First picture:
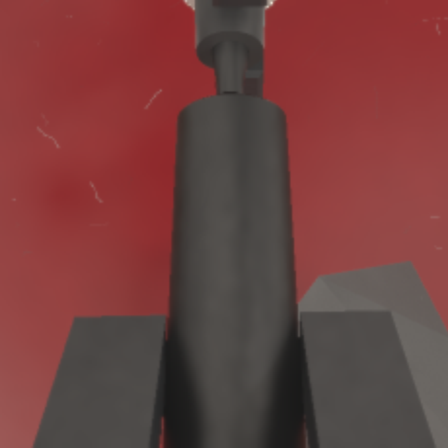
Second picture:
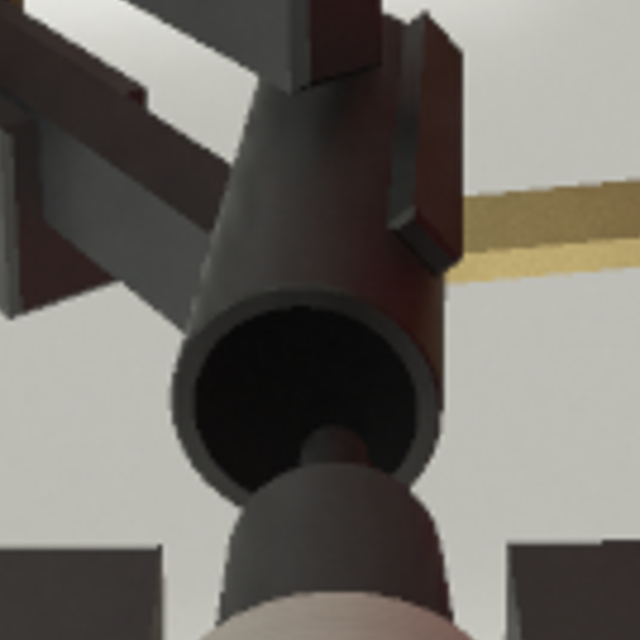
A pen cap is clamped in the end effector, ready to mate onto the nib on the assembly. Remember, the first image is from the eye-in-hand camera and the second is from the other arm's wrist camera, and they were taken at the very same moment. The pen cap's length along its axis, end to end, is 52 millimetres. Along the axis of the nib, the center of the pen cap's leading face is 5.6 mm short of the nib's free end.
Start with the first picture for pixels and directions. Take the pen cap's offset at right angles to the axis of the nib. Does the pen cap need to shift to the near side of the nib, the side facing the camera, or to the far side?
far
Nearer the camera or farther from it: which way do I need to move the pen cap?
Farther from it.
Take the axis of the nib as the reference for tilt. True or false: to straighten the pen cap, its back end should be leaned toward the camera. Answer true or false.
true
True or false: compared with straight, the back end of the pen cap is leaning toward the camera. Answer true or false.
false
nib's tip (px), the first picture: (230, 97)
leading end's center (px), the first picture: (231, 119)
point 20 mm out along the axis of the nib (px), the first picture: (230, 206)
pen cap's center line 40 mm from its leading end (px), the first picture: (233, 392)
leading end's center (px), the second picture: (305, 409)
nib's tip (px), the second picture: (333, 455)
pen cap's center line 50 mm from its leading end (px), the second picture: (351, 105)
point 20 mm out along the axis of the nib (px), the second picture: (332, 294)
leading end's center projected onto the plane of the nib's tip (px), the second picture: (304, 459)
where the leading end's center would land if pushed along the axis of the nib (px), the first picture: (231, 91)
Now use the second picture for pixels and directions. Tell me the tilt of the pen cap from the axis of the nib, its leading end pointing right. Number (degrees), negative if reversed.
-4
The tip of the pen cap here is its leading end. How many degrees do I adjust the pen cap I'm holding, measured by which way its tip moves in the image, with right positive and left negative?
4°
